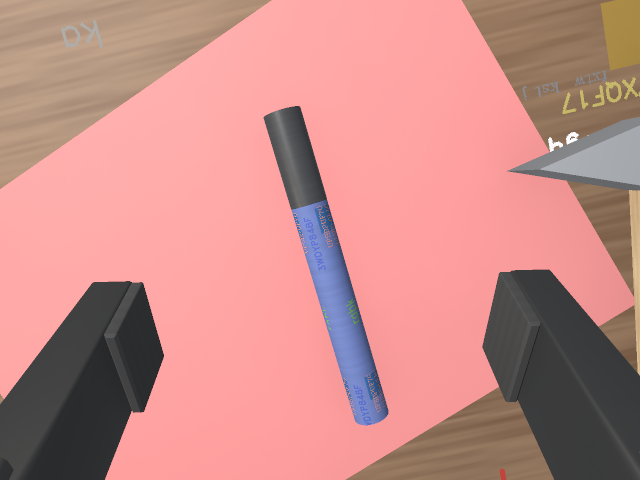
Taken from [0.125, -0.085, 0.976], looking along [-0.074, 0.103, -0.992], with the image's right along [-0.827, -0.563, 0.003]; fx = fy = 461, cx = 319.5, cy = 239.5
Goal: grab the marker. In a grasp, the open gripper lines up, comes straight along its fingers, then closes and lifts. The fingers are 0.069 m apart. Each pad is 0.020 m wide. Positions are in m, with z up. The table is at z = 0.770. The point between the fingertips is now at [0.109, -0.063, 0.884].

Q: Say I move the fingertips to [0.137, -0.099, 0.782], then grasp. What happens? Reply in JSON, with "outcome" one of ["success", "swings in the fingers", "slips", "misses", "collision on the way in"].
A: {"outcome": "success"}

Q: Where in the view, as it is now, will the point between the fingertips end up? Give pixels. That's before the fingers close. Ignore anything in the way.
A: [313, 137]

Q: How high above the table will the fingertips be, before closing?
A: 0.012 m

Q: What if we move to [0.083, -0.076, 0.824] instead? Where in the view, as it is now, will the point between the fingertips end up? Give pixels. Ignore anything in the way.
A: [404, 274]

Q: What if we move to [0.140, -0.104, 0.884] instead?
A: [308, 54]
